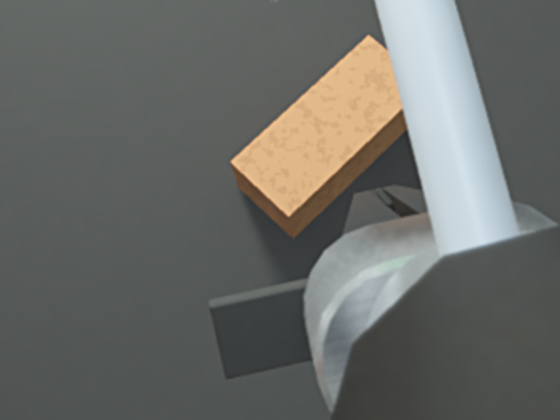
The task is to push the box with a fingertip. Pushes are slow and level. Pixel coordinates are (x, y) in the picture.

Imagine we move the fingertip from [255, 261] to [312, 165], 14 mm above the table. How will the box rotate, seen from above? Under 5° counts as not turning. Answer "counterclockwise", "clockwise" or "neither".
neither

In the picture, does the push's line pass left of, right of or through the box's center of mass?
Through it

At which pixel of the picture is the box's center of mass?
[331, 136]

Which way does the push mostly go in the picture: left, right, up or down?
up
